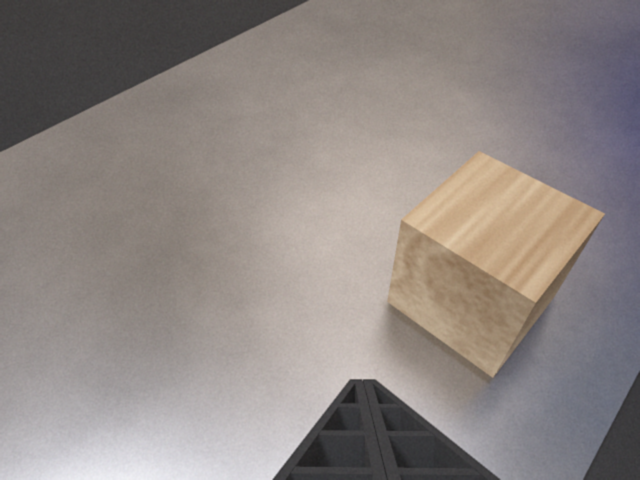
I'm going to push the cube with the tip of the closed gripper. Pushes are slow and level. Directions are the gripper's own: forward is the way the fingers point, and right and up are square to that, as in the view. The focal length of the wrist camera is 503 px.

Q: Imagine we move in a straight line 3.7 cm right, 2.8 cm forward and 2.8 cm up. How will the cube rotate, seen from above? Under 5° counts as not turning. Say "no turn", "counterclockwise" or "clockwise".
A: no turn

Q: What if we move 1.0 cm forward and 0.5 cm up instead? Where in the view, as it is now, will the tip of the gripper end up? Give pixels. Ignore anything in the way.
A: [360, 375]
